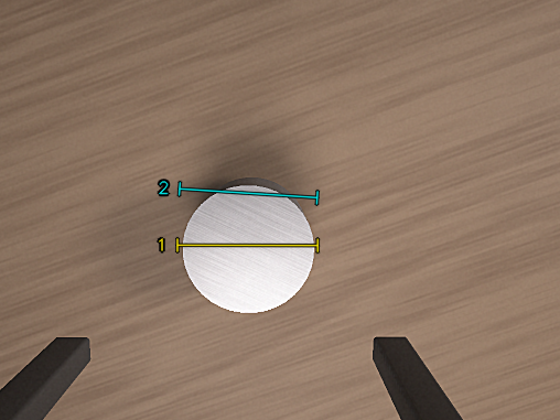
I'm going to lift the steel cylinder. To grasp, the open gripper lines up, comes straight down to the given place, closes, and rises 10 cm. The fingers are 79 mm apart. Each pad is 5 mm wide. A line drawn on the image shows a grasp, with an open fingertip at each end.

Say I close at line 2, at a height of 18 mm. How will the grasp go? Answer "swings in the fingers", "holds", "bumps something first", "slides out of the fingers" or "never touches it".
slides out of the fingers
